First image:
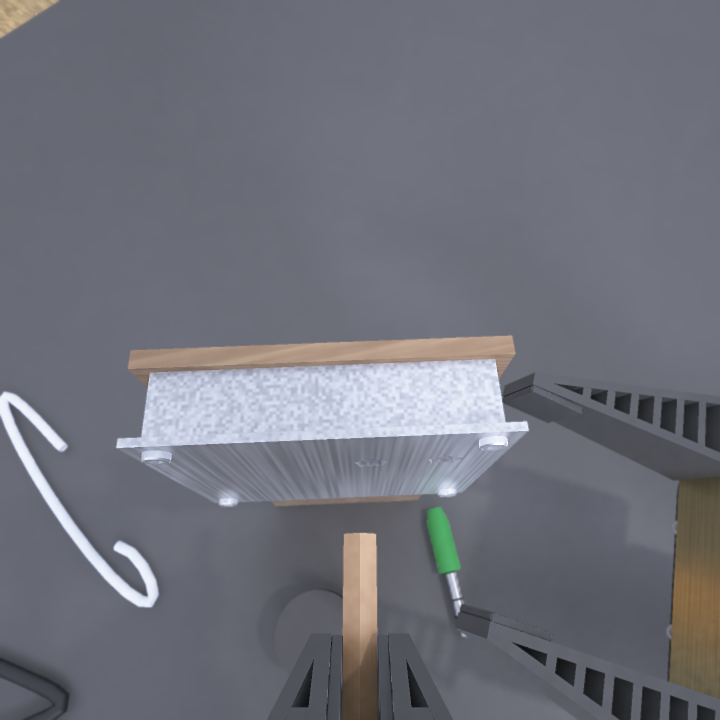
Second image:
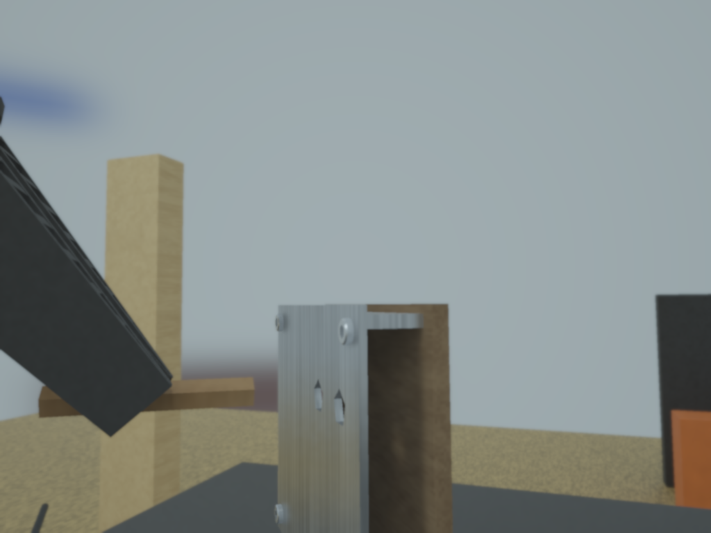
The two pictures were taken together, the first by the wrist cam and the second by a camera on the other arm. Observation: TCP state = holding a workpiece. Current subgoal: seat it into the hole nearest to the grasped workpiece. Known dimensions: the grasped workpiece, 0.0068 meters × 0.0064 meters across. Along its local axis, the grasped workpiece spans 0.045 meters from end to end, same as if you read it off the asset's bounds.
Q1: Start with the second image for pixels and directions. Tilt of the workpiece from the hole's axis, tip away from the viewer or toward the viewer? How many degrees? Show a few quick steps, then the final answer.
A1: If it were straight, the workpiece would be seen about 81° from end-on
It's seen about 83° from end-on
Its back end leans 83 - 81 = 2° away from the viewer, so its tip points toward the viewer
Answer: 2 degrees toward
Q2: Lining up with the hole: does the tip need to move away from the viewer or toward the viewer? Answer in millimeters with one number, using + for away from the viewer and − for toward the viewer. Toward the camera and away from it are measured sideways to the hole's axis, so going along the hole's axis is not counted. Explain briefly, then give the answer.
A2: The second image: tip at (252, 392), hole at (318, 396)
The first image: tip at (359, 534), hole at (371, 463)
Let g be the gap along the axis, d the offset away from the second image's camera, and s the offset downward in the second image
s ≈ -1.9 mm
In the second image it looks 15.6 mm out along the axis: 0.96 g + 0.27 d = 15.6
In the first image it looks -3.2 mm across the axis (right is positive): -0.99 d + 0.13 s = -3.2
Solving: g = 15.4 mm, d = 3.0 mm
Answer: -3.0
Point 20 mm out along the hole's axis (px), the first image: (376, 557)
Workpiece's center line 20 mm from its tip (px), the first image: (359, 641)
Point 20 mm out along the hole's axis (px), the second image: (234, 401)
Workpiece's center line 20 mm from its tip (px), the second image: (164, 396)
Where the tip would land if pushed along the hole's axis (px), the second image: (314, 388)
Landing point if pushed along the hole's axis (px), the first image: (357, 462)
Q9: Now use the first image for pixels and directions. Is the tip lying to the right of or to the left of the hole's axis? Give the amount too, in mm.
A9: 3.2 mm left
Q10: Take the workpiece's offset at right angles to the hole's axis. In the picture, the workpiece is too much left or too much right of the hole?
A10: Too much left
